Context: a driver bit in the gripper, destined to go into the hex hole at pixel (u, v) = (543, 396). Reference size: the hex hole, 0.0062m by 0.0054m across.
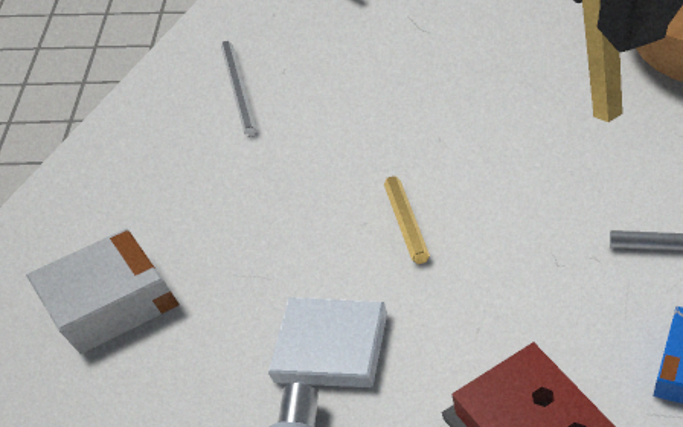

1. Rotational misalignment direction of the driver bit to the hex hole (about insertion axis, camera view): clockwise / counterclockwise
clockwise

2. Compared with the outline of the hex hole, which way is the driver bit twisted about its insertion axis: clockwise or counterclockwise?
It's twisted clockwise.

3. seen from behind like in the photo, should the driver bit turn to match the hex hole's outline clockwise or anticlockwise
anticlockwise

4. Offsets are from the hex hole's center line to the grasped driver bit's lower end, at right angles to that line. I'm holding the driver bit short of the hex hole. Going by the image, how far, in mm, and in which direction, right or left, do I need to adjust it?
10.4 mm, left

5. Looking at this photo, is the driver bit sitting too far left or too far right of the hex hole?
It's sitting too far right.

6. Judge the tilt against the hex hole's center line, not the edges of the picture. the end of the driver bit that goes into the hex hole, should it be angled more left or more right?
left

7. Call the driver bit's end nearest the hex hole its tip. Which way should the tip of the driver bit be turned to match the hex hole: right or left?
Left

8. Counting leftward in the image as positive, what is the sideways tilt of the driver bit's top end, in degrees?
7°

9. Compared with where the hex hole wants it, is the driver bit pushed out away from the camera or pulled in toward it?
Pushed out

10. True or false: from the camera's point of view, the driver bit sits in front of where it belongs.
False

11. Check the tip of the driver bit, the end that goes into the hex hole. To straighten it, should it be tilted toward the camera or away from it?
Toward the camera

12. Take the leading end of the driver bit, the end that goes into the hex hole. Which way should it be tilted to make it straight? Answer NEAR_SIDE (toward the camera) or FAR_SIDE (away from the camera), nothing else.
NEAR_SIDE

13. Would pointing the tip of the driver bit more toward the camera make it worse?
No
